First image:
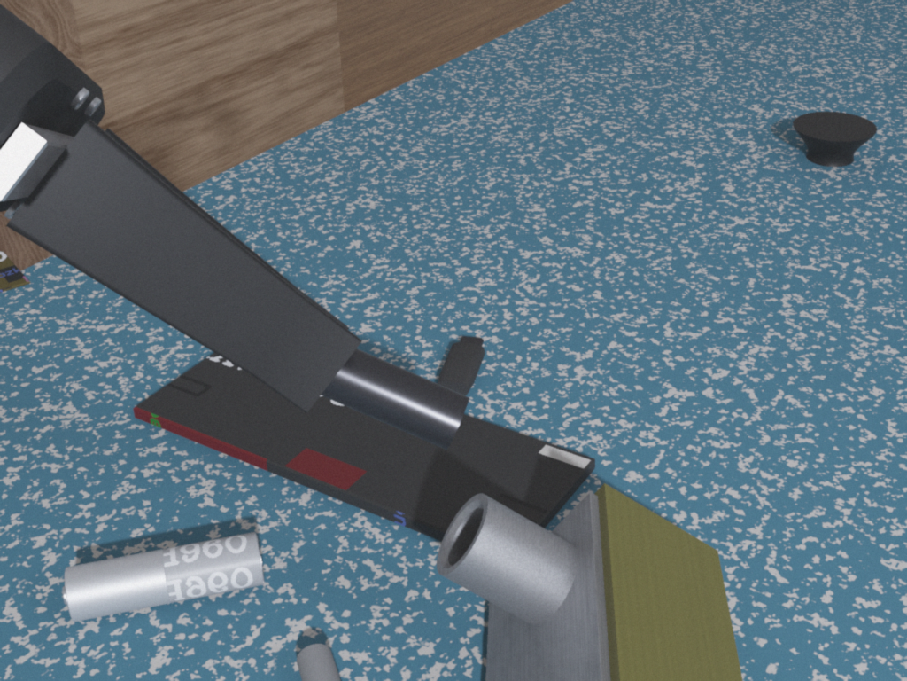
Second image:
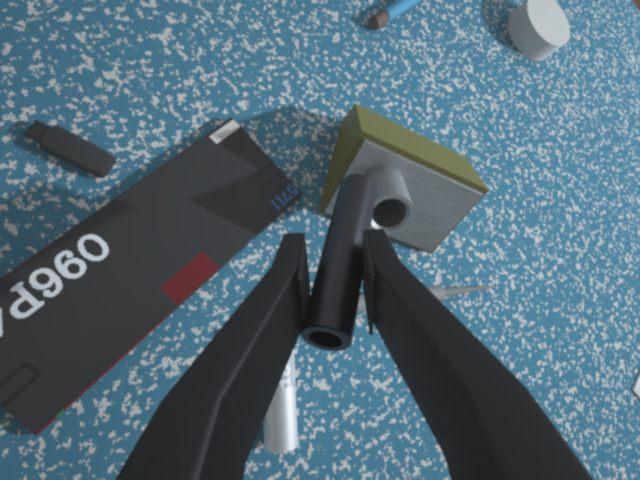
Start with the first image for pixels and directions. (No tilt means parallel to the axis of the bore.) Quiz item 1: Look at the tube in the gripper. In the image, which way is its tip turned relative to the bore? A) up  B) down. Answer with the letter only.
A
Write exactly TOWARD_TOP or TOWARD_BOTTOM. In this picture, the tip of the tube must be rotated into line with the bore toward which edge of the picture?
TOWARD_BOTTOM
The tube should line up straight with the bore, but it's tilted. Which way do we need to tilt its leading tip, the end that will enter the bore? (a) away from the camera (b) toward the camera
a
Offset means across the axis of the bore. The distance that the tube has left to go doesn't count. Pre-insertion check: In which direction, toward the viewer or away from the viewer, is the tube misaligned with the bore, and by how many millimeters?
Away from the viewer, 12.3 mm
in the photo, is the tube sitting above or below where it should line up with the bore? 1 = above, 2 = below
1
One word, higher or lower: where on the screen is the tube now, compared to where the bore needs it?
higher
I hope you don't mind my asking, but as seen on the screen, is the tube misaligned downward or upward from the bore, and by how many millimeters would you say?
Upward, 22.1 mm
